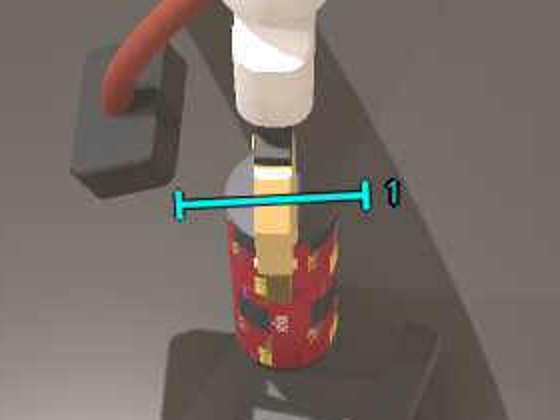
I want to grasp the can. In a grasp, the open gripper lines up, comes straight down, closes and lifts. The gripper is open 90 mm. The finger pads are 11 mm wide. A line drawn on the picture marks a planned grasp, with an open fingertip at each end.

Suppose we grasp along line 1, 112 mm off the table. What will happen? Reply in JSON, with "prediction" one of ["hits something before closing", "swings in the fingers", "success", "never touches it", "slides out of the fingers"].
{"prediction": "success"}
